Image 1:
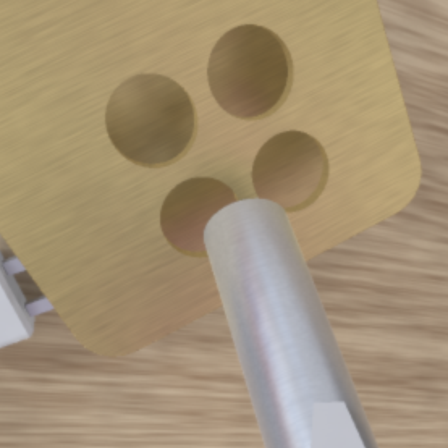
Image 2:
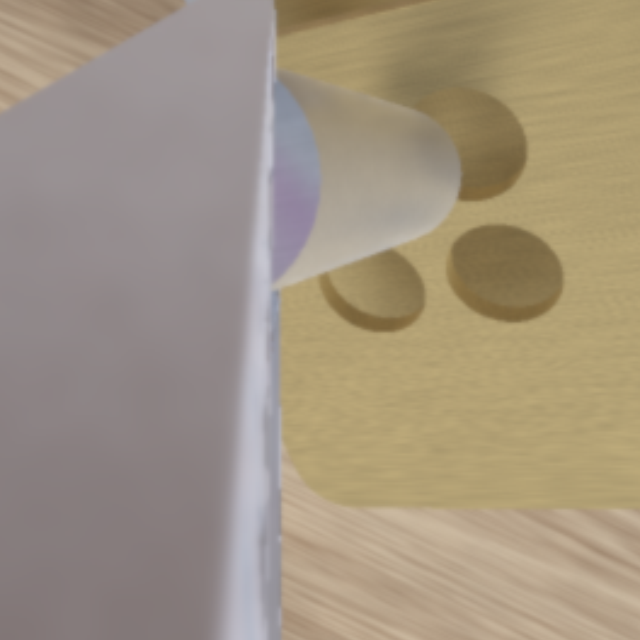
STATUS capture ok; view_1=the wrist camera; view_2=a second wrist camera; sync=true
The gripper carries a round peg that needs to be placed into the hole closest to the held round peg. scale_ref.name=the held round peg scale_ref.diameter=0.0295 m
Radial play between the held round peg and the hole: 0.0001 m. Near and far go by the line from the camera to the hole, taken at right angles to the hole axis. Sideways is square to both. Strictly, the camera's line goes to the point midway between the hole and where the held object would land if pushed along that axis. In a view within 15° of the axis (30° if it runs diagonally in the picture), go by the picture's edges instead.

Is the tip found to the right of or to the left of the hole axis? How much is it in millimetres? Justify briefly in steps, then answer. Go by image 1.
Tip at (246, 230), hole at (202, 218)
Gap along the axis ≈ 17.9 mm
Pushed straight in, it lands at (233, 215)
Its miss has a component of 31.7 px to the right
Scale that way ≈ 2.75 px/mm
Offset = 31.7 / 2.75 = 11.5 mm
So: right, 11.5 mm
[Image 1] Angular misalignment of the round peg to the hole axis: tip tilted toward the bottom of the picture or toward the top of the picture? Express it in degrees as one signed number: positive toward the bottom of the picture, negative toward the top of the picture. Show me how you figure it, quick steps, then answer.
Tip at (246, 230)
50 mm back along its center line: (288, 353)
If it were straight, that would be at (294, 286)
The difference has a component of 76.3 px toward the bottom of the picture
At about 3.12 px/mm, that's 76.3 / 3.12 = 24.5 mm
Its tail end leans asin(24.5 / 50) = 29° that way, so its tip points toward the top of the picture
So: -29
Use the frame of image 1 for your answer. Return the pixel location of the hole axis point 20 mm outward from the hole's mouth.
(214, 236)
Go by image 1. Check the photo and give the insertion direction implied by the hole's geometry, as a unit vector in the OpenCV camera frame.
[-0.34, -0.44, 0.83]
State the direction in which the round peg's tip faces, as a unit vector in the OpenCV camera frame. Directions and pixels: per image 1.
[-0.30, -0.82, 0.49]
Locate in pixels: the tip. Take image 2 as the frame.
(394, 174)
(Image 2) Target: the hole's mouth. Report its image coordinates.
(463, 146)
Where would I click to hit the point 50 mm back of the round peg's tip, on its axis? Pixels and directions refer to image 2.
(328, 176)
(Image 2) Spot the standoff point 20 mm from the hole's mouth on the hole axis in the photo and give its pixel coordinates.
(443, 189)
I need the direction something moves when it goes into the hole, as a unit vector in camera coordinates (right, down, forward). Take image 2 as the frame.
[0.29, -0.52, 0.81]
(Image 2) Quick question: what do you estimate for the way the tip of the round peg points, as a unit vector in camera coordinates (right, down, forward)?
[0.24, -0.04, 0.97]
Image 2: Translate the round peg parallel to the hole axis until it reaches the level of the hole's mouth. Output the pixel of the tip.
(415, 137)
